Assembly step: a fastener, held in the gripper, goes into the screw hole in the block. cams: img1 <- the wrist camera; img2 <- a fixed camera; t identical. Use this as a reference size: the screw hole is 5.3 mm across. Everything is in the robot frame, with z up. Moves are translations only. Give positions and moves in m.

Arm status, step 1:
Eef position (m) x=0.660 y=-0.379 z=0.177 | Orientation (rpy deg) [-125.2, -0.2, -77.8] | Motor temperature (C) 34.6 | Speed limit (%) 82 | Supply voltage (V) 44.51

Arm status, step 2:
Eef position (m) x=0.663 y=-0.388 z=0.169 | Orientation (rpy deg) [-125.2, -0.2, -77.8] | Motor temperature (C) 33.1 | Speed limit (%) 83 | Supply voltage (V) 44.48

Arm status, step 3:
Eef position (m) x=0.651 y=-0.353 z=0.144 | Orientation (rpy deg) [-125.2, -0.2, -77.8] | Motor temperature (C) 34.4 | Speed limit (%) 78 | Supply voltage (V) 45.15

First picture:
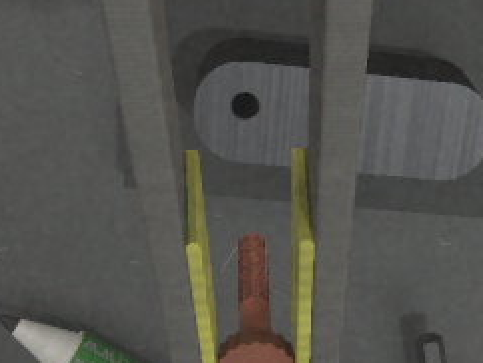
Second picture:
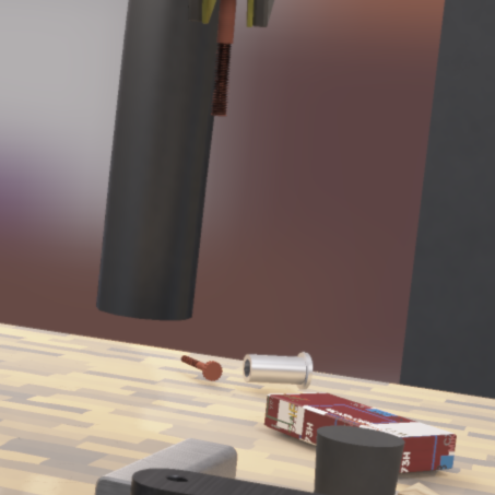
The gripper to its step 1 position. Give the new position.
x=0.660 y=-0.379 z=0.177
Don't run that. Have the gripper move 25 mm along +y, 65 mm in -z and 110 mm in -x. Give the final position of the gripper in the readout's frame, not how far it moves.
x=0.541 y=-0.328 z=0.079
